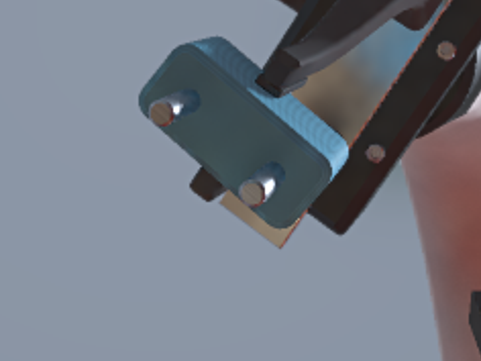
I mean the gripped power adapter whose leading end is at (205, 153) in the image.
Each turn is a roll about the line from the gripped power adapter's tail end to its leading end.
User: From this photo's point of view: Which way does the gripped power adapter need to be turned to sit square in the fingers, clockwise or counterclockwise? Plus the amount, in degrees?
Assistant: 6.0° counterclockwise
